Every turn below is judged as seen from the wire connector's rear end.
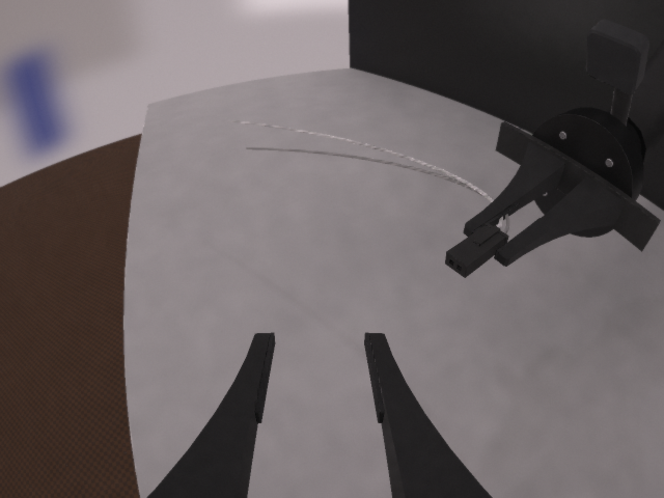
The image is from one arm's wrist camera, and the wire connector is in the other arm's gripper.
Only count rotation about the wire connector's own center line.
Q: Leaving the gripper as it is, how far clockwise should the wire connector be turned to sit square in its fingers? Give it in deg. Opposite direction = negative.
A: -6.2
